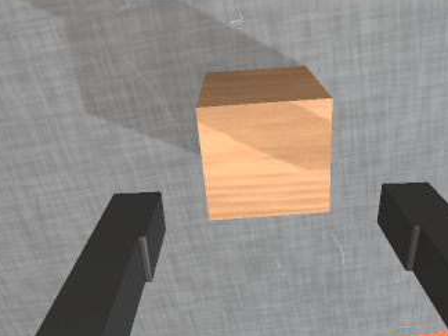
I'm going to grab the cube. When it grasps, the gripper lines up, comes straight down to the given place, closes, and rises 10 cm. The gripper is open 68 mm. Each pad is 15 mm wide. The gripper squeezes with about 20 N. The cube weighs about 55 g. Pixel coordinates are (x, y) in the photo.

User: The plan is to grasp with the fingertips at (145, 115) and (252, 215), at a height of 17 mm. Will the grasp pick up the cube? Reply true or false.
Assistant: false
